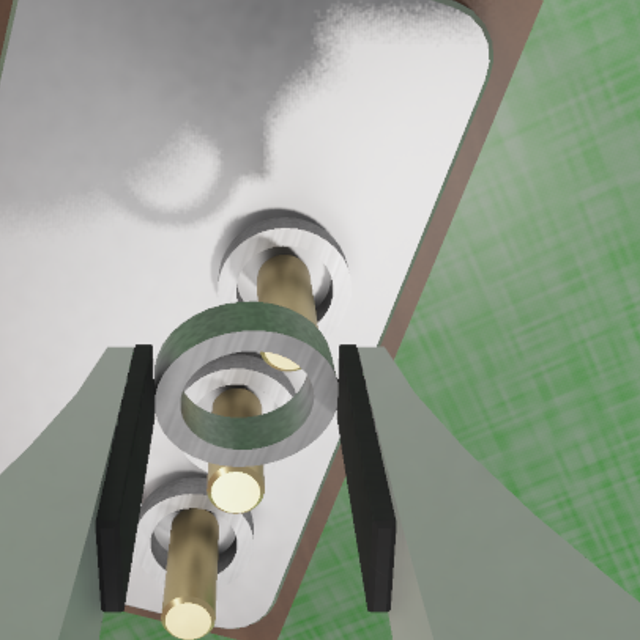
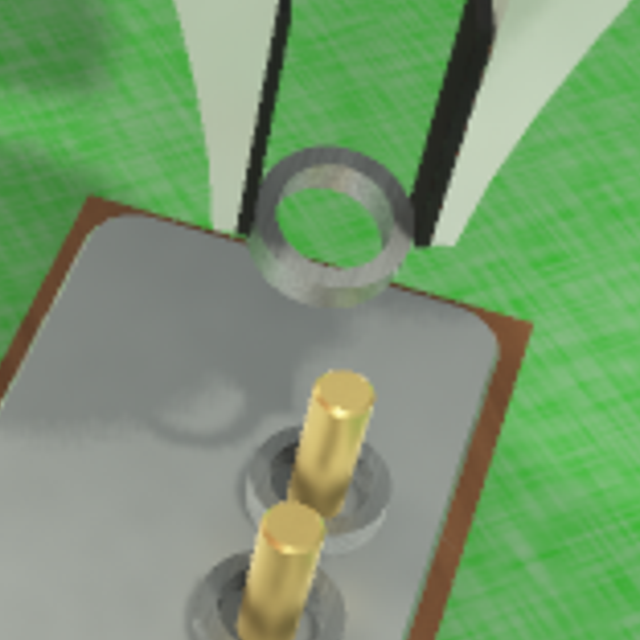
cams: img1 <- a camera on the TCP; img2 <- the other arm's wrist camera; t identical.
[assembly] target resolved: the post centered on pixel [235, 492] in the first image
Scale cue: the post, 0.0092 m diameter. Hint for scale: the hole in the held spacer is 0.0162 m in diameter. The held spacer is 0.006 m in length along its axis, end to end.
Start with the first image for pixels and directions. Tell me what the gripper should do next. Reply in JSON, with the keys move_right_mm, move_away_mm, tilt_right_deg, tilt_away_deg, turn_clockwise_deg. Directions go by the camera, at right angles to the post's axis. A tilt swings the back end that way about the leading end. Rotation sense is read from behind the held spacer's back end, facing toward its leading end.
{"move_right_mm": -0.9, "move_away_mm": 33.1, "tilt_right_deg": -5, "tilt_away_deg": -14, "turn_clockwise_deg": 0}
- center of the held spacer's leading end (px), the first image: (243,370)
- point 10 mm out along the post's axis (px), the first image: (235,530)
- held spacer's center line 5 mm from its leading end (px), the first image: (246,397)
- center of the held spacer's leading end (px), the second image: (324,238)
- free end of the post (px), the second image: (293,524)
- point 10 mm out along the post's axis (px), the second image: (305,480)
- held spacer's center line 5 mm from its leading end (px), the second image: (333,219)
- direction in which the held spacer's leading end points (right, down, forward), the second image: [-0.09, 0.31, 0.95]
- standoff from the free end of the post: 22 mm
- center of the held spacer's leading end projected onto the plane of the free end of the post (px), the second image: (298,348)
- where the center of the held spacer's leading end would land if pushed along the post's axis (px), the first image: (243,299)
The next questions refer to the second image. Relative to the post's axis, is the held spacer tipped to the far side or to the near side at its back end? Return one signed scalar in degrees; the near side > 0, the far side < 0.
13
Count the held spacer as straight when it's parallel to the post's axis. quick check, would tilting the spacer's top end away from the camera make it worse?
no
